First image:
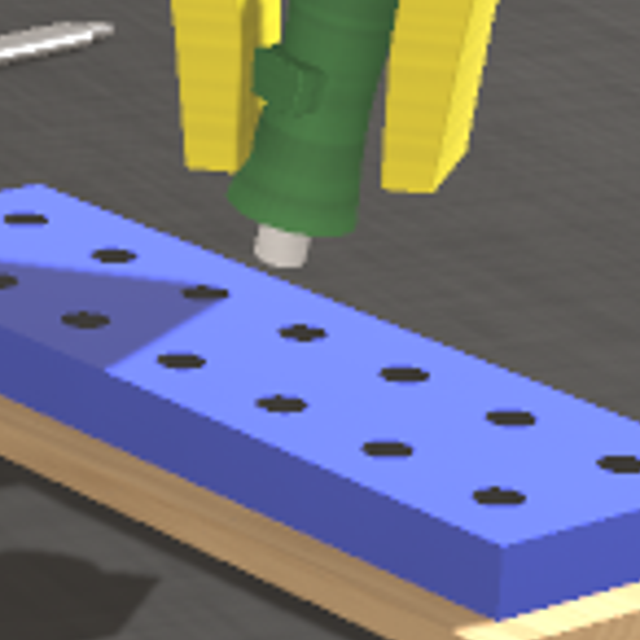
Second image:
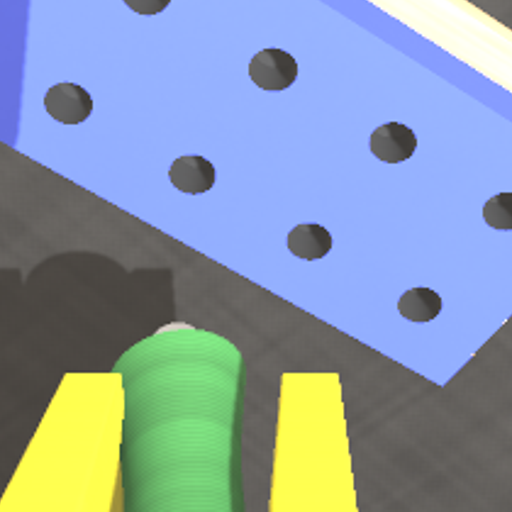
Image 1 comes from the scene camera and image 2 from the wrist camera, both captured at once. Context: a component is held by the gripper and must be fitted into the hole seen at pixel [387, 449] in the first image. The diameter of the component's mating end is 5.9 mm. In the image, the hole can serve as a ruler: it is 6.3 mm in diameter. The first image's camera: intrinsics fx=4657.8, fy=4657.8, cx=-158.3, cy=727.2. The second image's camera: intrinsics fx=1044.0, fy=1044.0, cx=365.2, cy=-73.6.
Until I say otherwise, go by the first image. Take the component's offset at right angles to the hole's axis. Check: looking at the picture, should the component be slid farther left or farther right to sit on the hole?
Farther right

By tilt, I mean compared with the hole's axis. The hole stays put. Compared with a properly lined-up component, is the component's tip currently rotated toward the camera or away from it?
The tip is rotated 4° away from the camera.

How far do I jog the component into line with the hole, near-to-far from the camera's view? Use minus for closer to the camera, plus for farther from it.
-5.3 mm

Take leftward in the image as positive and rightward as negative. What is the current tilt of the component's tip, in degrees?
11°

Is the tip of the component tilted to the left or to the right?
The tip is tilted to the left.
